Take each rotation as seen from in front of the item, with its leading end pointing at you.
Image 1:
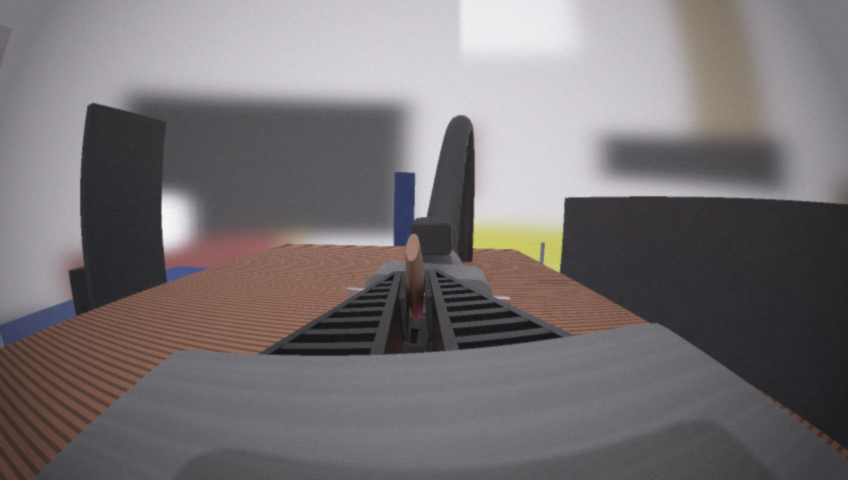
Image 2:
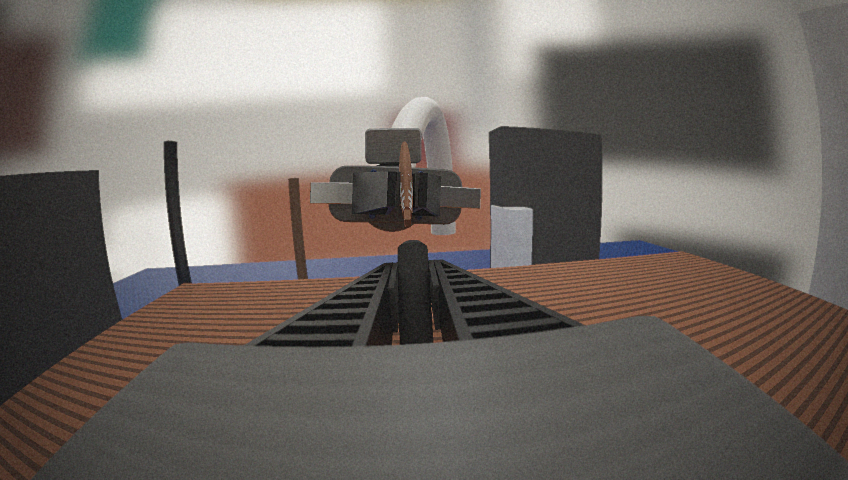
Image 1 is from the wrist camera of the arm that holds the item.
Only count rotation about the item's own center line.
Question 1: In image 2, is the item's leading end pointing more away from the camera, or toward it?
toward
